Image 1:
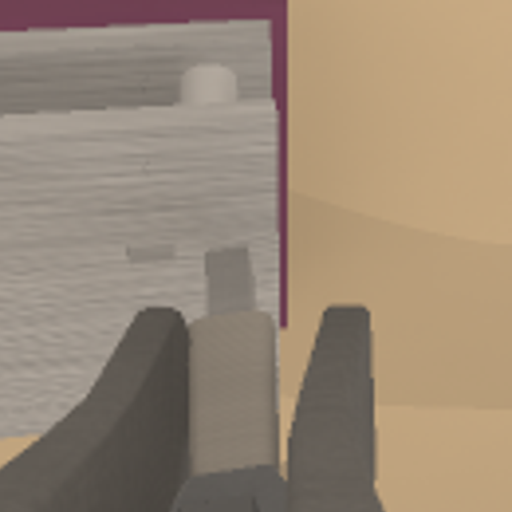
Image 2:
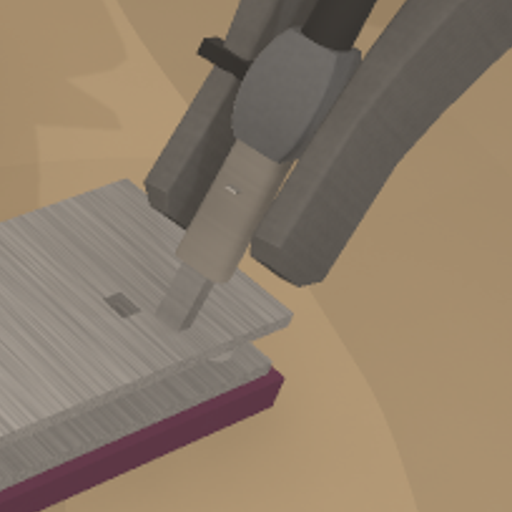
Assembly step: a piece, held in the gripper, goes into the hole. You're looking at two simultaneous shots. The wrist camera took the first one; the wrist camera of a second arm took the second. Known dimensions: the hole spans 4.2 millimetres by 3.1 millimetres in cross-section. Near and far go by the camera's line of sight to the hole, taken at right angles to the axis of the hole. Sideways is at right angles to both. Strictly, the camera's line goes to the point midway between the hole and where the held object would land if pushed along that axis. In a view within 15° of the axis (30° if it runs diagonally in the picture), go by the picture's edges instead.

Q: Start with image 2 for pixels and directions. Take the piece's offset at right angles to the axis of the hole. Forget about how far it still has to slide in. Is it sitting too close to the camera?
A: Yes
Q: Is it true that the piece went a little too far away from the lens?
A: No
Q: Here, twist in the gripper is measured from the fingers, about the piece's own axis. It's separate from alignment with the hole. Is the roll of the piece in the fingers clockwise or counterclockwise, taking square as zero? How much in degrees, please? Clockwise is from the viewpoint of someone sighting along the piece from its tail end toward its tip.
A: Hard to tell from this view: probably between 23.0° clockwise and 6.0° counterclockwise. A closer look or another angle would help.
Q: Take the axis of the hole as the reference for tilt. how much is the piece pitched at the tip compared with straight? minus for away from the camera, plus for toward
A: +12.5°
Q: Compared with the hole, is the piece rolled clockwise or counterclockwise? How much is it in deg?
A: Hard to tell from this view: probably between 3.0° clockwise and 26.0° counterclockwise. I'd look again from closer, or from another side.
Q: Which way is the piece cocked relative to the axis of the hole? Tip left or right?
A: left
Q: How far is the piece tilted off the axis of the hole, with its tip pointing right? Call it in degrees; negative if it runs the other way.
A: -7.6
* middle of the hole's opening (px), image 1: [152, 254]
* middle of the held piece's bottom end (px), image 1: [229, 258]
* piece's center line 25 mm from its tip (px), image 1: [236, 486]
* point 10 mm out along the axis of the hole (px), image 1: [154, 353]
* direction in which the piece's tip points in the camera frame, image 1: [-0.16, -0.62, 0.77]
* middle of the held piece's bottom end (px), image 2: [171, 322]
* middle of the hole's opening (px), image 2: [121, 305]
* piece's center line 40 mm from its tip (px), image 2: [327, 36]
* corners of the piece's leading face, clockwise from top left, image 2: [153, 315], [166, 311], [189, 328], [177, 332]
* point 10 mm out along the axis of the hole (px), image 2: [141, 245]
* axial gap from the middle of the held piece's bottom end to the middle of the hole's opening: 2 mm
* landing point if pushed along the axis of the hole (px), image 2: [167, 333]
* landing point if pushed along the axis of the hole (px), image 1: [228, 239]
